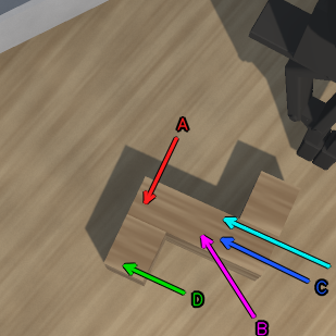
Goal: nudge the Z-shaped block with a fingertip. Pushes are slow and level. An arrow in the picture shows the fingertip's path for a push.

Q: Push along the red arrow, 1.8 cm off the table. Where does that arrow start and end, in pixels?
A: From (176, 138) to (145, 202)

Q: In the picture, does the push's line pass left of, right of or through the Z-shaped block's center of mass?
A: Left of it

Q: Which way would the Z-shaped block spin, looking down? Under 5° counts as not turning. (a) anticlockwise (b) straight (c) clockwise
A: a
